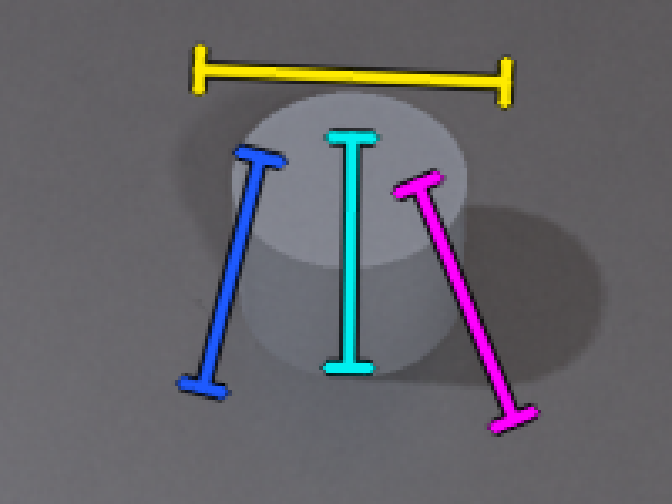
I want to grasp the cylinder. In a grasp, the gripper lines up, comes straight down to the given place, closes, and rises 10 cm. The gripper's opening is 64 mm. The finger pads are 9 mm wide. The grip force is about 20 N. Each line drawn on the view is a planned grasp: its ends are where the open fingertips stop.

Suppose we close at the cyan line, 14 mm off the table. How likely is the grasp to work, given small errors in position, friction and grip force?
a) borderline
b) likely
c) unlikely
b
